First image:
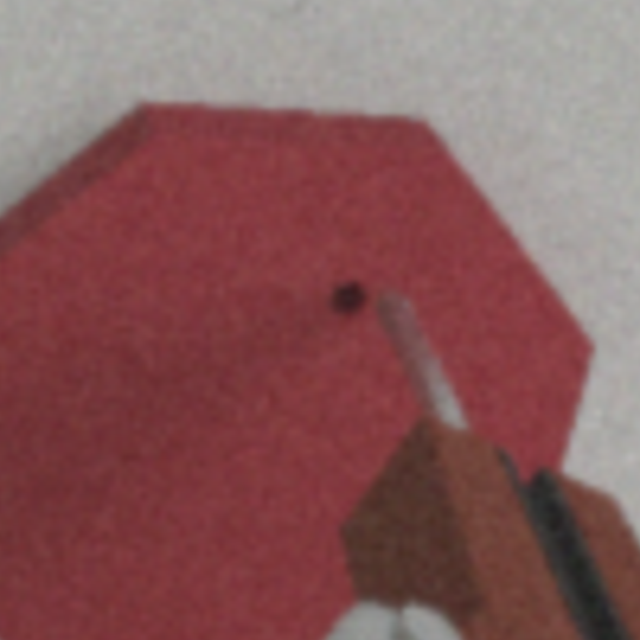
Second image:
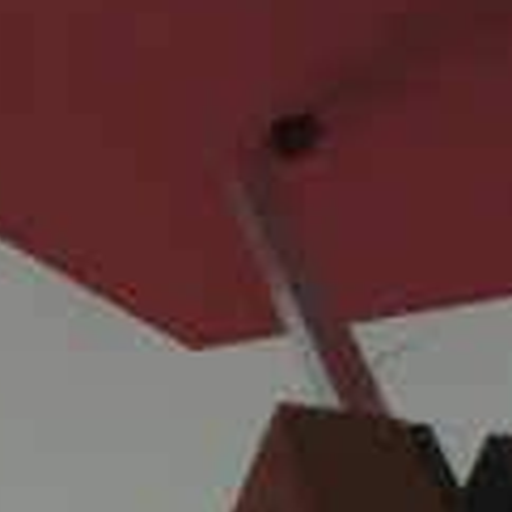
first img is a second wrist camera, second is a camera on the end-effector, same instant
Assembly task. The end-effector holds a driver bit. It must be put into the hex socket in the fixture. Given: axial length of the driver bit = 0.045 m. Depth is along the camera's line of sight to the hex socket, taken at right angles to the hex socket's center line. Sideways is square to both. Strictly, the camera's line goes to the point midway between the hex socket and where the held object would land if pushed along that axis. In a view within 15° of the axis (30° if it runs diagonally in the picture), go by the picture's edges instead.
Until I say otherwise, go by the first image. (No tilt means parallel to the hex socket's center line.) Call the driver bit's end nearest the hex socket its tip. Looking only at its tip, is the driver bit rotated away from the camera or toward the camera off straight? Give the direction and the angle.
Away from the camera, 2°
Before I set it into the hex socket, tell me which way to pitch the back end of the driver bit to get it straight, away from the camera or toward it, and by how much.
Away from the camera by 2°
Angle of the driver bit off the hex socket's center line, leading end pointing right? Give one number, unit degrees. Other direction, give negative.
1
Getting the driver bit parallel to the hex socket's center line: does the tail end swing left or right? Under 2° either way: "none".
none
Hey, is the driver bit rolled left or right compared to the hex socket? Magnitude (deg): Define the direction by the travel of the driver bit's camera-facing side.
Left, 1°
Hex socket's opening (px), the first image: [348, 299]
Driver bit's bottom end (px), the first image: [390, 303]
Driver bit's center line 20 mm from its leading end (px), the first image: [438, 406]
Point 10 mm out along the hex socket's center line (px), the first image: [372, 349]
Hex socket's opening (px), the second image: [296, 137]
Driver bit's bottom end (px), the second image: [251, 182]
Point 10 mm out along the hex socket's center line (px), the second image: [329, 217]
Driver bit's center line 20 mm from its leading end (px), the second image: [330, 355]
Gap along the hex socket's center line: 2.6 mm
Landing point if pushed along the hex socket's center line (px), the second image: [243, 161]
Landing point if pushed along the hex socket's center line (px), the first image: [383, 291]
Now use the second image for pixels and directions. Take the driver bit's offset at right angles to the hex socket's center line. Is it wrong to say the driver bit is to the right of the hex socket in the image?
Yes
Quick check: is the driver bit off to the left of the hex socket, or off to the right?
It's off to the left.
